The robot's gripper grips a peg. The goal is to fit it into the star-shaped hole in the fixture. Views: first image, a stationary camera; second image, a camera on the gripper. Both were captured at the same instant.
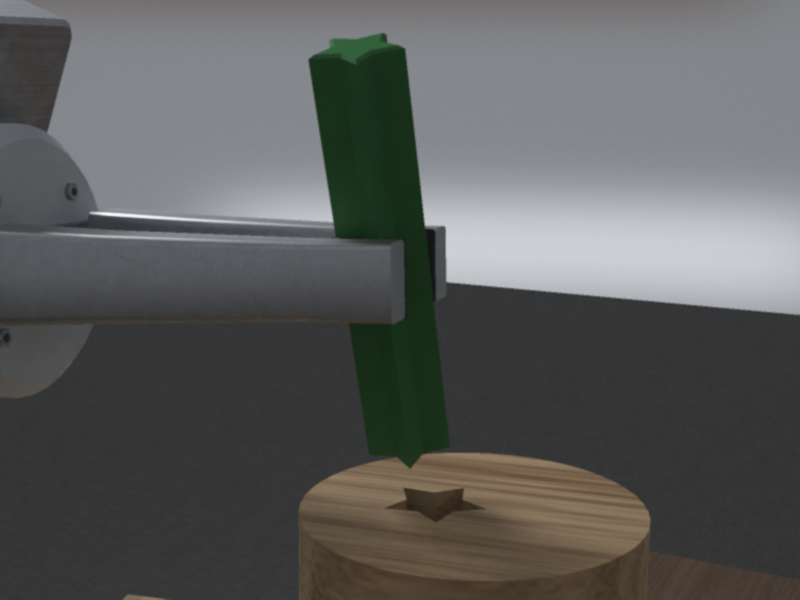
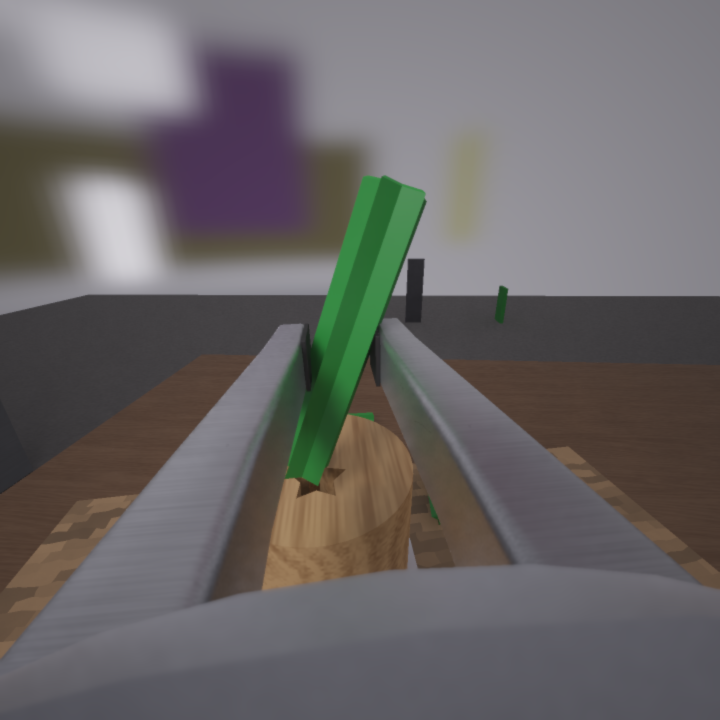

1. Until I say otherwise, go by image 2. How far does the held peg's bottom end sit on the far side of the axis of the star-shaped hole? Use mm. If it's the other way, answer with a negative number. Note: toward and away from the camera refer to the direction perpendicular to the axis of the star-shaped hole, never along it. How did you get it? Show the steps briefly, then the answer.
Image 2: lower end at (302, 467), star-shaped hole at (316, 477)
Image 1: lower end at (409, 445), star-shaped hole at (434, 502)
Let g be the gap along the axis, d the offset away from image 2's camera, and s the offset to the right in image 2
s ≈ -5.7 mm
In image 2 it looks 4.5 mm out along the axis: 0.75 g + 0.66 d + 0.02 s = 4.5
In image 1 it looks -6.8 mm across the axis (right is positive): 0.98 d - 0.18 s = -6.8
Solving: g = 13.2 mm, d = -8.0 mm
Final answer: -8.0

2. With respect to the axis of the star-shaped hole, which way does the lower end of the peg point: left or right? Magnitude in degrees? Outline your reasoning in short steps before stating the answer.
Lower end at (302, 467)
50 mm back along its center line: (339, 359)
If it were straight, that would be at (292, 353)
The difference has a component of 46.5 px right
At about 2.84 px/mm, that's 46.5 / 2.84 = 16.4 mm
Its back end leans asin(16.4 / 50) = 19° that way, so its lower end points left
Final answer: left, 19 deg
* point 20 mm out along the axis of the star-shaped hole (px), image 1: (435, 428)
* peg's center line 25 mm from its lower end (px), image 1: (398, 366)
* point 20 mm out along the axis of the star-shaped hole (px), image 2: (314, 440)
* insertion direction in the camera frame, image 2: [0.02, 0.93, 0.37]
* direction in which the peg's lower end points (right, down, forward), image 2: [-0.32, 0.89, 0.34]
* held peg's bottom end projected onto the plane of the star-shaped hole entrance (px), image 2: (304, 492)
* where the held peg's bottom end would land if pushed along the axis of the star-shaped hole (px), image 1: (409, 492)

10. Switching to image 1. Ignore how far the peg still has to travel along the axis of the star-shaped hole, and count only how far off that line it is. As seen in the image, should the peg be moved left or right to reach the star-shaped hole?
Right

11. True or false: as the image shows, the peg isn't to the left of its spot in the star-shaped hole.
False
